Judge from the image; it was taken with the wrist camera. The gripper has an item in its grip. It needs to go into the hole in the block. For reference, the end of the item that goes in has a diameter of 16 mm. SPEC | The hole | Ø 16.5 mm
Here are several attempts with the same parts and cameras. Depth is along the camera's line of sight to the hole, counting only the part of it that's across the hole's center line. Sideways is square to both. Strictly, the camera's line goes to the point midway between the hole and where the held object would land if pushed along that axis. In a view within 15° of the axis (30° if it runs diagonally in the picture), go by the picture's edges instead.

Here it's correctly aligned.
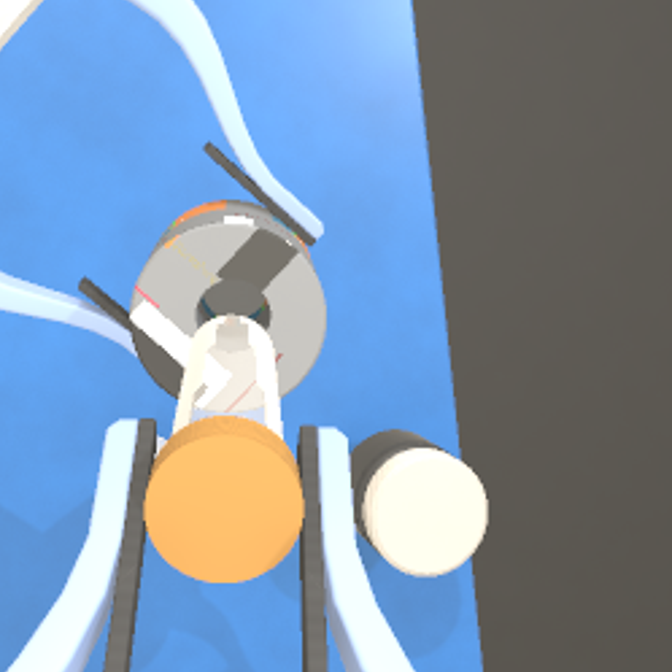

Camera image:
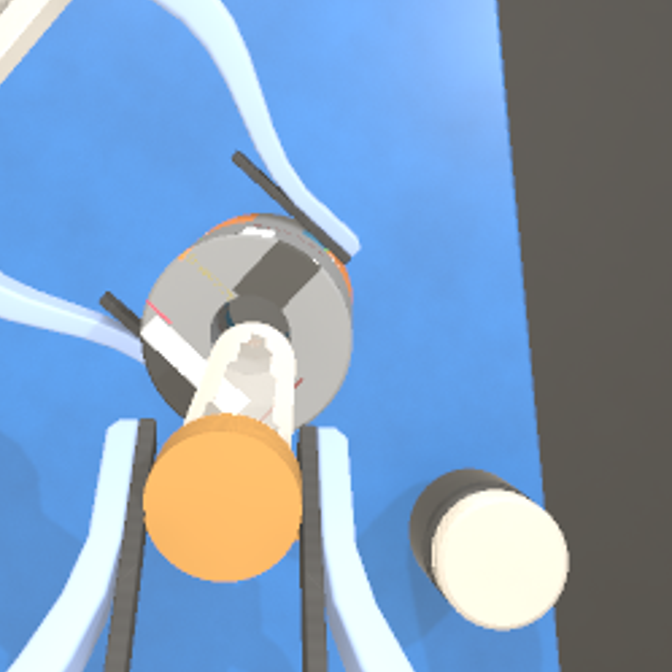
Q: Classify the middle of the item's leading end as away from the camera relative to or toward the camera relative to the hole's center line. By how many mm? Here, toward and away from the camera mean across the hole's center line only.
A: away, 1.0 mm
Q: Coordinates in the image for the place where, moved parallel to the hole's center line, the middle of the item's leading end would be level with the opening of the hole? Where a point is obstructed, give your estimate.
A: (260, 344)
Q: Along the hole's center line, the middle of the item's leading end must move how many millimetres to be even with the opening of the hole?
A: 13.4 mm

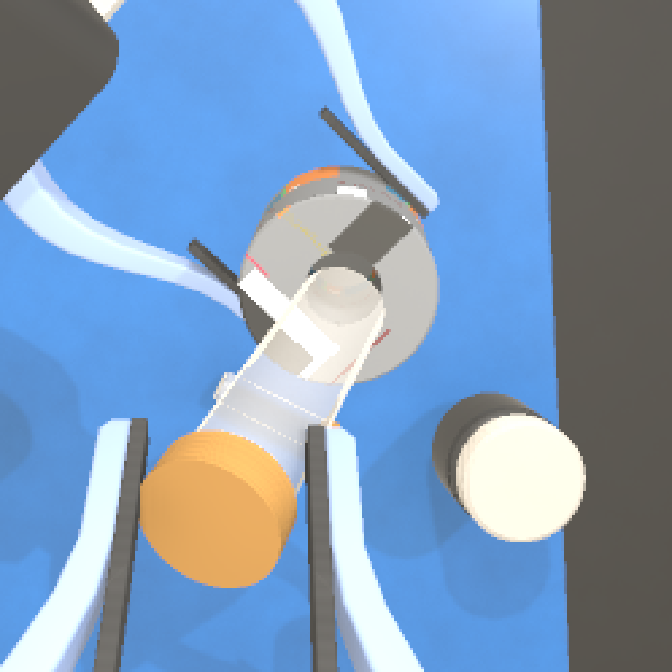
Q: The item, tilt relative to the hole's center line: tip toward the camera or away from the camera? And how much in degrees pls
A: toward, 9 degrees
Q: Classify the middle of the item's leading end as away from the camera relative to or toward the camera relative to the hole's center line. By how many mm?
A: toward, 5.9 mm
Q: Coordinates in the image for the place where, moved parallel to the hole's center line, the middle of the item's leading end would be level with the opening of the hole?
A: (343, 262)
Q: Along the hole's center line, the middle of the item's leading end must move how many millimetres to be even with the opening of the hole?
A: 29.9 mm

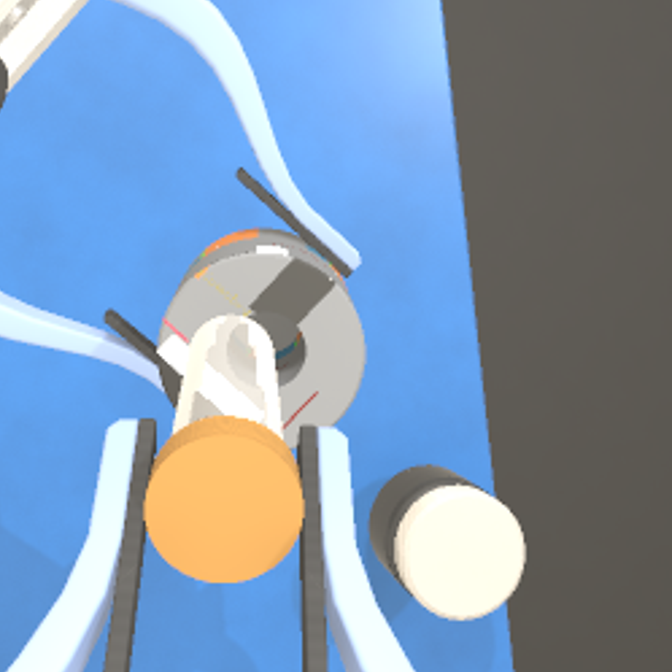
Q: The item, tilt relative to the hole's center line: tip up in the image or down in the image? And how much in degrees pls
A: up, 2 degrees
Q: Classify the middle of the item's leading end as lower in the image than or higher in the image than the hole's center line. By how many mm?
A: higher, 3.9 mm
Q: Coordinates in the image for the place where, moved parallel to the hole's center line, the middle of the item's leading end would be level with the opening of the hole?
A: (234, 332)
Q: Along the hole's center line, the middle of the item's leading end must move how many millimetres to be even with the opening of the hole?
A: 16.9 mm

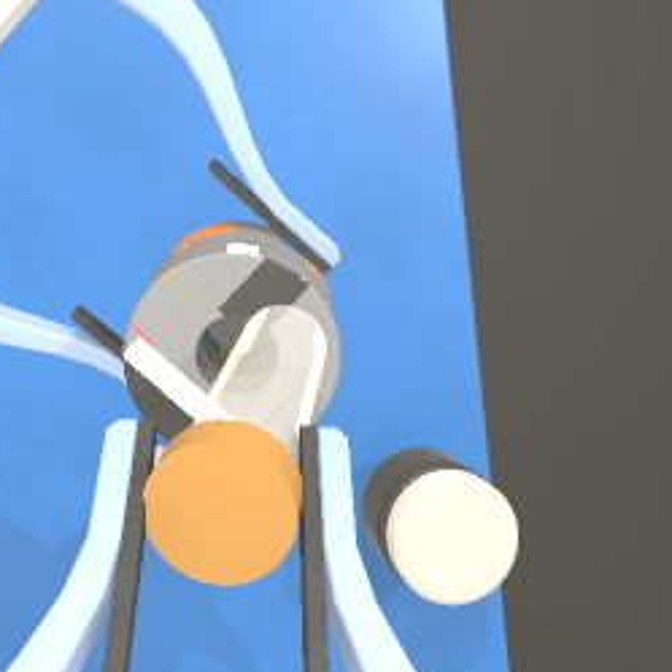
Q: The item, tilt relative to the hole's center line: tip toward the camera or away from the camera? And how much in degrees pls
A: toward, 3 degrees
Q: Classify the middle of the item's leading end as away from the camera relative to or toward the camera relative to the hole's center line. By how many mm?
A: toward, 5.5 mm
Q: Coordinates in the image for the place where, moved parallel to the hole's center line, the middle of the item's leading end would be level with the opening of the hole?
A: (283, 331)
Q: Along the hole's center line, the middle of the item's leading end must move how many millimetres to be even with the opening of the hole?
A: 8.8 mm

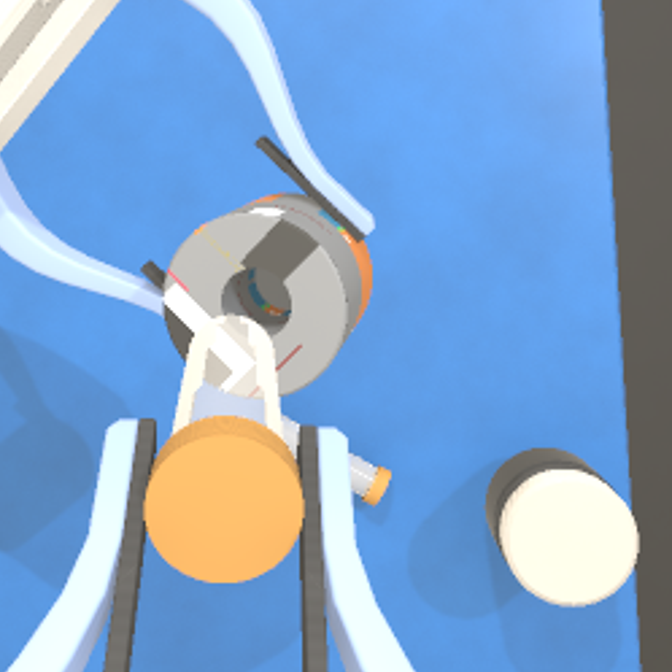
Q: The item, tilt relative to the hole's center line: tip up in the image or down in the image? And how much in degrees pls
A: 0 degrees
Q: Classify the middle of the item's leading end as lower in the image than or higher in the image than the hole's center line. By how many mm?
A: lower, 1.3 mm
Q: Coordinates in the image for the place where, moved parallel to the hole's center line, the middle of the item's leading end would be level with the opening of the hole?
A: (277, 310)
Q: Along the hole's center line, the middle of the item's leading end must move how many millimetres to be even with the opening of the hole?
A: 34.6 mm

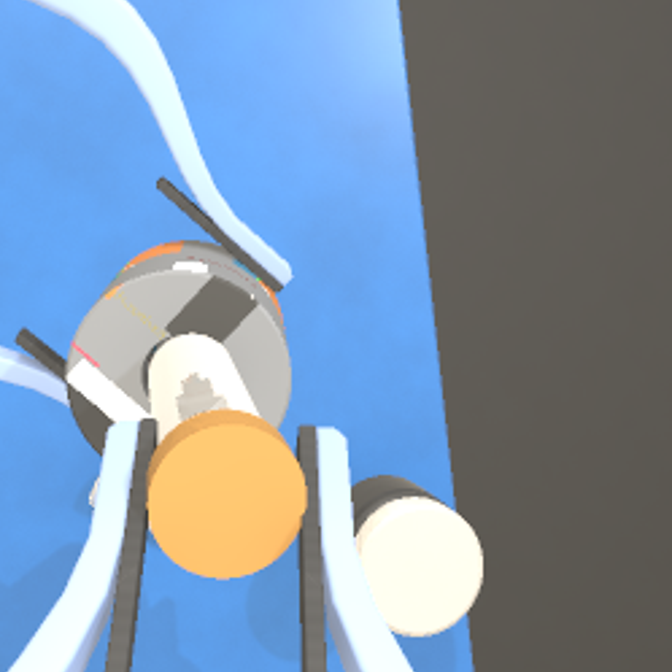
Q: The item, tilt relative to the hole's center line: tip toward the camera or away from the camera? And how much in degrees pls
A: away, 4 degrees
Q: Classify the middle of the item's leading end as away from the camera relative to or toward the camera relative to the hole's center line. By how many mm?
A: toward, 1.6 mm
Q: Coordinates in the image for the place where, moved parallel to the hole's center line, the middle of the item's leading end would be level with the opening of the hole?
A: (191, 369)
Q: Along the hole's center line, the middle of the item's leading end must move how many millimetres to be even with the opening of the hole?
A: 3.3 mm

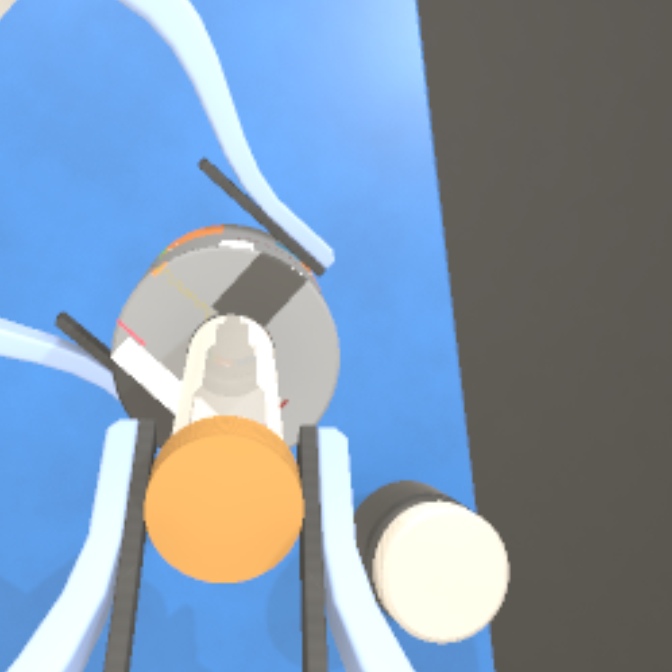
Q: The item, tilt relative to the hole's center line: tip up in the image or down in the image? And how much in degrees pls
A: up, 3 degrees
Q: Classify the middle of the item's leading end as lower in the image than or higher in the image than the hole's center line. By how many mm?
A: higher, 0.1 mm
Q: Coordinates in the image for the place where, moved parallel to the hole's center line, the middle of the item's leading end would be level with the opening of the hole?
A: (231, 354)
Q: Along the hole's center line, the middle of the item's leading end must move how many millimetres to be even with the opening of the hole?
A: Hard to tell from nearly end-on: about 0 to 6 mm. A look from the side would help.
